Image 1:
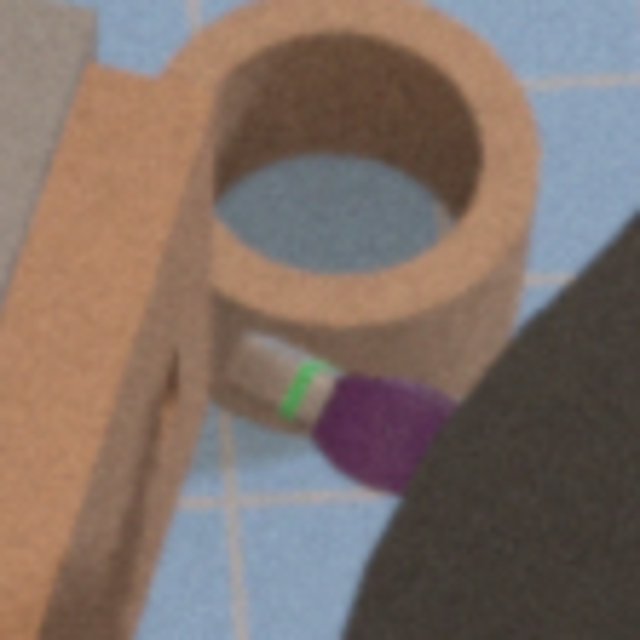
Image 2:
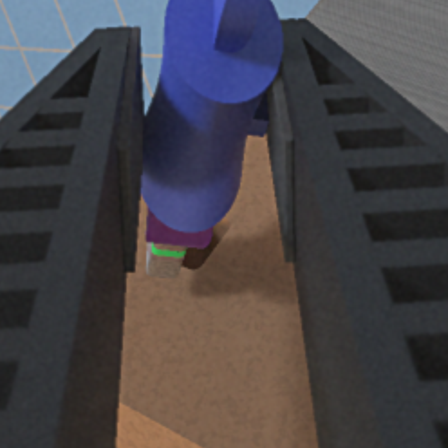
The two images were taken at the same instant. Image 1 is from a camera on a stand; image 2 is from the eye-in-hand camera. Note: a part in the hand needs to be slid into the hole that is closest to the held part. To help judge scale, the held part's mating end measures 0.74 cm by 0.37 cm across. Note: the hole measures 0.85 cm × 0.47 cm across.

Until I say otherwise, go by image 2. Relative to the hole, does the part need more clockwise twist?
Yes.
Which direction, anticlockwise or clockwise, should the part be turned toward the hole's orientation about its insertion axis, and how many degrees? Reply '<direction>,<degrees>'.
clockwise,31
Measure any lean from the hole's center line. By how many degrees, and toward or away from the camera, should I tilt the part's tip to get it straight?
8 degrees, toward the camera.
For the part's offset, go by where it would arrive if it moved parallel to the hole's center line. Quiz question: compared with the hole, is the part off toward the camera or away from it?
Toward it
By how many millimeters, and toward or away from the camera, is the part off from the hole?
5.2 mm toward the camera.
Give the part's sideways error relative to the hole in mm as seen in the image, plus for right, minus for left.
-4.1 mm
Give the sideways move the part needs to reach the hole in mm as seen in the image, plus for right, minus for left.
+4.1 mm
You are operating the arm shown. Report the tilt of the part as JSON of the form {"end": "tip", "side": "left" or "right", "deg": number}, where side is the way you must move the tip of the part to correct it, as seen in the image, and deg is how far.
{"end": "tip", "side": "right", "deg": 12}
